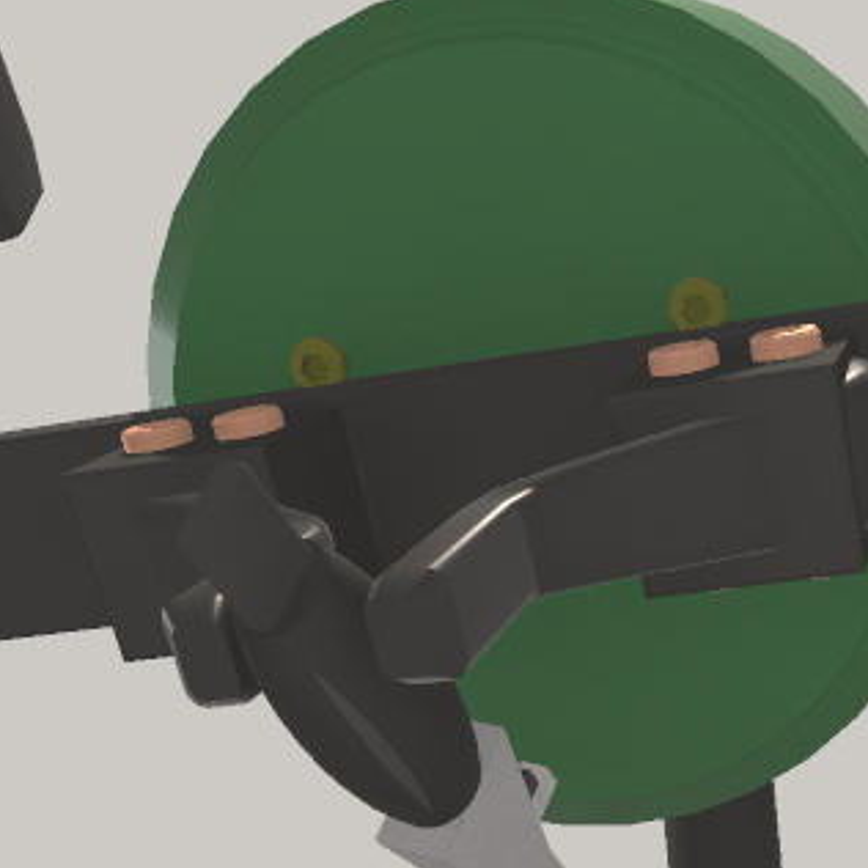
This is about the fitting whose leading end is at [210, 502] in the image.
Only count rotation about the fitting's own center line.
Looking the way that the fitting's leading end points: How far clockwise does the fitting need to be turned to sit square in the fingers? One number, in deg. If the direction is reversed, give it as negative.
19.4
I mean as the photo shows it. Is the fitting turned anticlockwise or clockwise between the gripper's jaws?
Clockwise
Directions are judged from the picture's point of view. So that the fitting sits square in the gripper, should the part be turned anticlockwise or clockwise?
Anticlockwise
